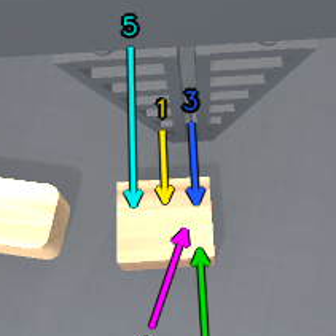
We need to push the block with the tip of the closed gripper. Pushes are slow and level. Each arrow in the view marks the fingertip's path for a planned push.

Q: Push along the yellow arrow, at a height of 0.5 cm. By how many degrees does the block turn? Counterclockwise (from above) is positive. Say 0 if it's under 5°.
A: 0

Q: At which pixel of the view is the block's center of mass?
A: [165, 223]
